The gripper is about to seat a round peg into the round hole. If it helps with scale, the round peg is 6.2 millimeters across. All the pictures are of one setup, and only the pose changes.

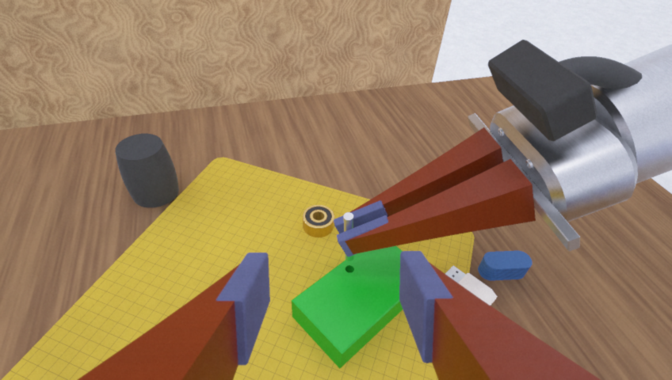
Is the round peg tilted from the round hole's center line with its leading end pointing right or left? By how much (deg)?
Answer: Right, 5°

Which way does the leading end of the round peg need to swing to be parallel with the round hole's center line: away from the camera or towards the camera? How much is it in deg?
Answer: Towards, 3°

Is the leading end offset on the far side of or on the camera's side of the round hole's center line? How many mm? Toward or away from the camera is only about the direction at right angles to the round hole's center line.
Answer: Far side, 3 mm
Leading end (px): x=349, y=257
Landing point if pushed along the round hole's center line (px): x=348, y=265
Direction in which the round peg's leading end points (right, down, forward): [0.04, 0.68, 0.73]

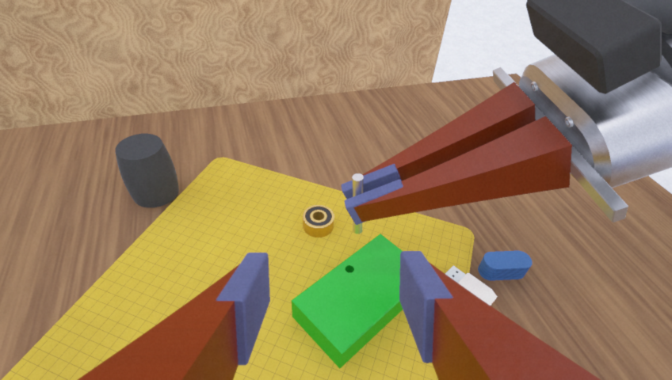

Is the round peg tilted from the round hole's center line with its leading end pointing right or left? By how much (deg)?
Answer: Right, 5°

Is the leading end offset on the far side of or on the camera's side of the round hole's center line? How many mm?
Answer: 0 mm
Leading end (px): x=357, y=230
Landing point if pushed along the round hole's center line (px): x=352, y=269
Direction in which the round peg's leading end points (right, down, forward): [0.03, 0.72, 0.70]

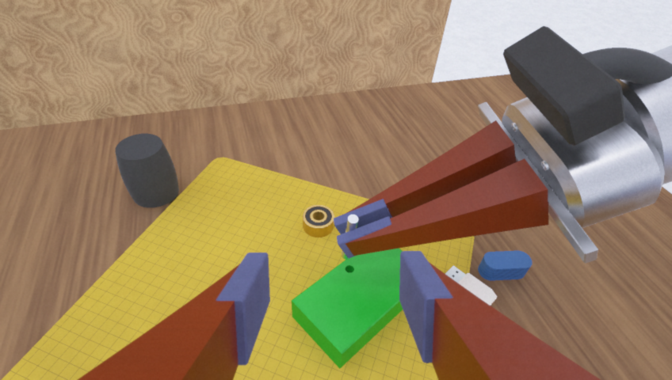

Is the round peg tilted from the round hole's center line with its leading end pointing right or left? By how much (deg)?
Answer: Left, 2°

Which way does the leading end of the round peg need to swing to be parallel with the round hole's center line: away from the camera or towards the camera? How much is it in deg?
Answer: Towards, 9°

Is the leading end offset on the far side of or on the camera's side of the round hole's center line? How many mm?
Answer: Camera's side, 3 mm
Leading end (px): x=346, y=255
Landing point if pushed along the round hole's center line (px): x=344, y=271
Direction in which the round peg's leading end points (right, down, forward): [-0.07, 0.60, 0.80]

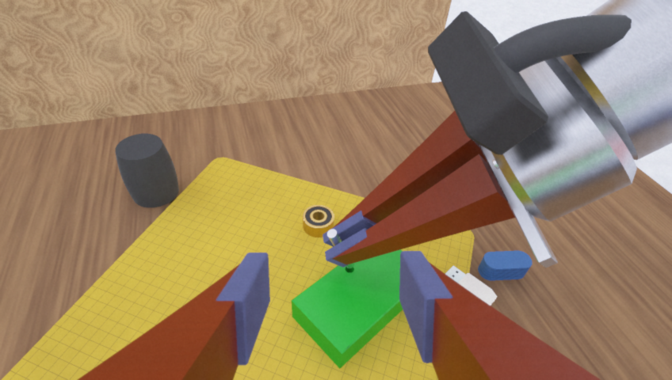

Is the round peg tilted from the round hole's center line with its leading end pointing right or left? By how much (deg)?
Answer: Right, 18°

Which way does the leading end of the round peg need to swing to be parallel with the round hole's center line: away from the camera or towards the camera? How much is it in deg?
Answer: Towards, 12°

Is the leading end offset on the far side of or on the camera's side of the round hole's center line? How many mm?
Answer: Far side, 1 mm
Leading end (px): x=350, y=264
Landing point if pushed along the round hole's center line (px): x=349, y=267
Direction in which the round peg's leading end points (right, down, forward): [0.28, 0.56, 0.78]

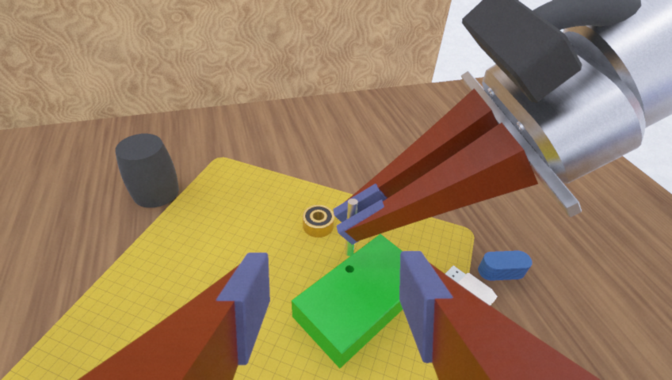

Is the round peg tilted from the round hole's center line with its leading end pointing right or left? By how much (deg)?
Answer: Right, 2°

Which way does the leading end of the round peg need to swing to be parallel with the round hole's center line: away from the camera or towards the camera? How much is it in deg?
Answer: Away, 8°

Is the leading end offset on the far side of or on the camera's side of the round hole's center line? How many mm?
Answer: Far side, 3 mm
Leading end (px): x=349, y=253
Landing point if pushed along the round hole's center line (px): x=347, y=265
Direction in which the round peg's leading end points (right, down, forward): [-0.03, 0.80, 0.60]

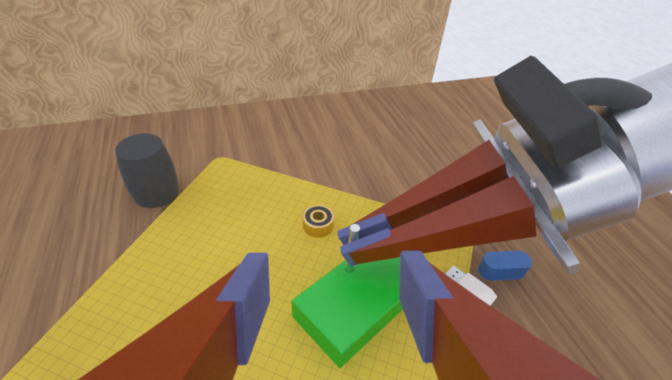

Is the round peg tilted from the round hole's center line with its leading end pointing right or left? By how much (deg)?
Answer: 0°

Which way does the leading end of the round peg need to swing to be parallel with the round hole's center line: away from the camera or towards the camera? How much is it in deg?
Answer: 0°

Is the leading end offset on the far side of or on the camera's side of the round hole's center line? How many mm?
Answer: 0 mm
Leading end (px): x=349, y=268
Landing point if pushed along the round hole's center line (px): x=349, y=269
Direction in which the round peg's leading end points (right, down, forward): [-0.05, 0.71, 0.70]

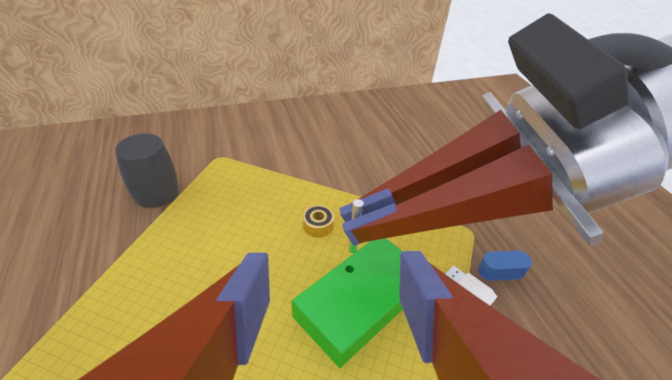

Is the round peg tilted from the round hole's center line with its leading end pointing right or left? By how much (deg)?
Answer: 0°

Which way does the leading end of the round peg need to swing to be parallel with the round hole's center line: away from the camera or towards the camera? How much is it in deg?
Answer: 0°

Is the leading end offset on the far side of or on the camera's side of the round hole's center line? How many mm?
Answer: 0 mm
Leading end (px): x=352, y=249
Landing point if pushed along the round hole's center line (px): x=349, y=269
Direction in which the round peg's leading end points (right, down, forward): [-0.05, 0.71, 0.70]

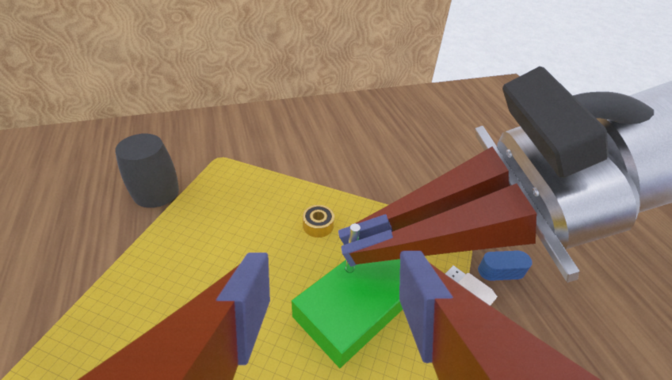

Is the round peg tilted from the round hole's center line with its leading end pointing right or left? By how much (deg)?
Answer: 0°

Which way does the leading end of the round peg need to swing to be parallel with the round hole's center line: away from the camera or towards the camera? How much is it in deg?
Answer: 0°

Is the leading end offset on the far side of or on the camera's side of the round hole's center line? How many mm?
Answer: 0 mm
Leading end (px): x=349, y=268
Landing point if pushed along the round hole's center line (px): x=349, y=269
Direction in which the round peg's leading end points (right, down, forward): [-0.05, 0.71, 0.70]
